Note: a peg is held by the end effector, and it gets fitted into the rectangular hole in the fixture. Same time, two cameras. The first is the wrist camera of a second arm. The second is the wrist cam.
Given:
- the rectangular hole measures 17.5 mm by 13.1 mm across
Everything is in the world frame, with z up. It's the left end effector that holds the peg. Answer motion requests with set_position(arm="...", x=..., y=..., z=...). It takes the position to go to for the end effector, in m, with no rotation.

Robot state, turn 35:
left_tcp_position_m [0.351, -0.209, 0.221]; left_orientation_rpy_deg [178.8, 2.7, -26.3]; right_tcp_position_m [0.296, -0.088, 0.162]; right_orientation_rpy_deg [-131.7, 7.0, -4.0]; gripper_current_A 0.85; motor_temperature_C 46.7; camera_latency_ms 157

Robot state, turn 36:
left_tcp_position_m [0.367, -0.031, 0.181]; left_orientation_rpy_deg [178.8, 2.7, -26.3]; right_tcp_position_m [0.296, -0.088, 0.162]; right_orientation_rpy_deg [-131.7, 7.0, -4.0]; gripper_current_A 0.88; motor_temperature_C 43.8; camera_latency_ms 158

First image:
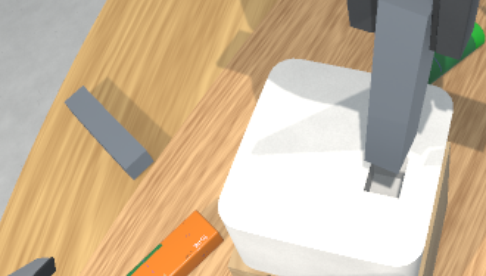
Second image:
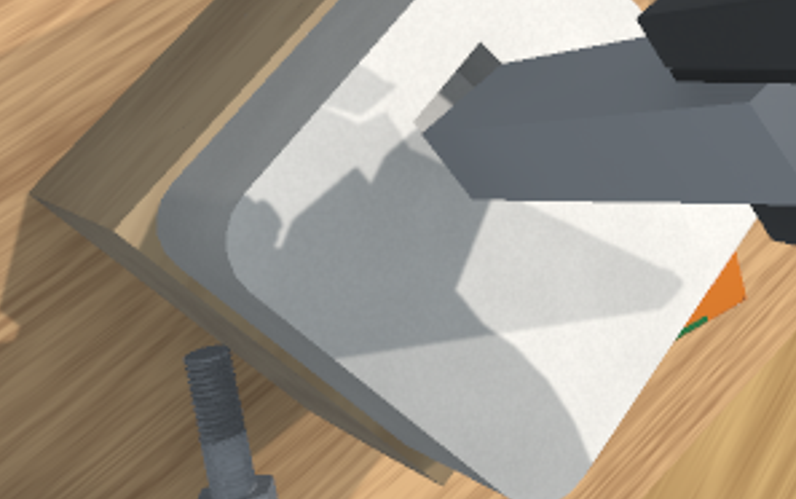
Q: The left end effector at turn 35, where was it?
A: [0.351, -0.209, 0.221]
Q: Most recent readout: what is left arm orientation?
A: [178.8, 2.7, -26.3]
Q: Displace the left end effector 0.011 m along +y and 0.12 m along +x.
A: set_position(arm="left", x=0.487, y=-0.020, z=0.181)
